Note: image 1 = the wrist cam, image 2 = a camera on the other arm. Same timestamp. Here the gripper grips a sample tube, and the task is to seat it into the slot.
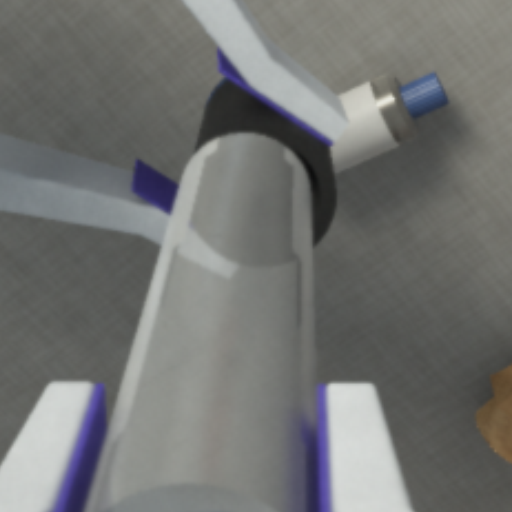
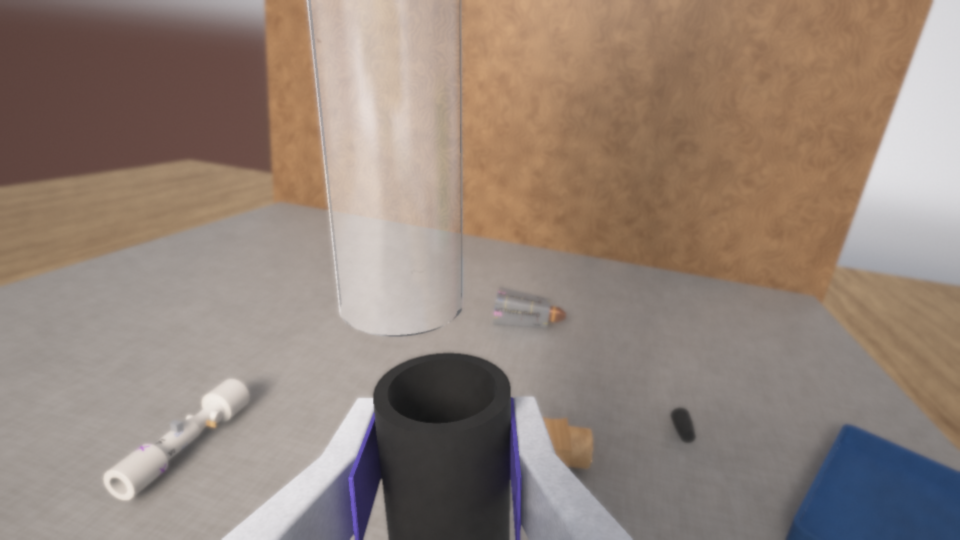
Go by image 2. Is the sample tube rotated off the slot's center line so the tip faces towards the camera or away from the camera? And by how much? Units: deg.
0 degrees
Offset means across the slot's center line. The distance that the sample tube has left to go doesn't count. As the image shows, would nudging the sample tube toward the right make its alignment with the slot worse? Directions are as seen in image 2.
No
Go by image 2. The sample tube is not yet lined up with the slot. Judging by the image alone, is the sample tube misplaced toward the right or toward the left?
Toward the left
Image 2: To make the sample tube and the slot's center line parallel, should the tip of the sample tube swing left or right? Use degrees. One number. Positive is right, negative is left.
1
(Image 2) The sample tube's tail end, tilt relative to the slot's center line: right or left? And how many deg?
right, 1 degree
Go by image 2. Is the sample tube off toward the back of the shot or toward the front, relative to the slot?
Toward the front
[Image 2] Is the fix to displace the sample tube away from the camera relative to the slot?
Yes
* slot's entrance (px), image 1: (261, 197)
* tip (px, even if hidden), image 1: (245, 193)
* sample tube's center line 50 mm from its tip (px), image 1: (227, 332)
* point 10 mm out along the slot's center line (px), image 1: (260, 216)
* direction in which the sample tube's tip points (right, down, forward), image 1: [0.03, -0.29, 0.96]
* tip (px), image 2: (402, 310)
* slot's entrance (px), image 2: (442, 388)
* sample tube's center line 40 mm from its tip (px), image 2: (390, 78)
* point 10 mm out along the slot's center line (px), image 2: (440, 347)
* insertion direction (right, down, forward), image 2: [0.01, 0.93, 0.36]
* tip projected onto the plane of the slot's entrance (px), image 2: (410, 409)
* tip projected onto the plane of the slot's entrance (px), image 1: (249, 153)
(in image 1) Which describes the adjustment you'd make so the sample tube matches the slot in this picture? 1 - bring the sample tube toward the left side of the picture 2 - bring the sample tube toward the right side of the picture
2
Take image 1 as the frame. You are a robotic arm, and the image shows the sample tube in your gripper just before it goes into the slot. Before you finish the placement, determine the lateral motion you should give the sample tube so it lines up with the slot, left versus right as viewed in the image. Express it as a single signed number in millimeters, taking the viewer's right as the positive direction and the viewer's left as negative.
+3 mm
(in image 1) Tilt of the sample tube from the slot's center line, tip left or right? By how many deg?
right, 1 degree
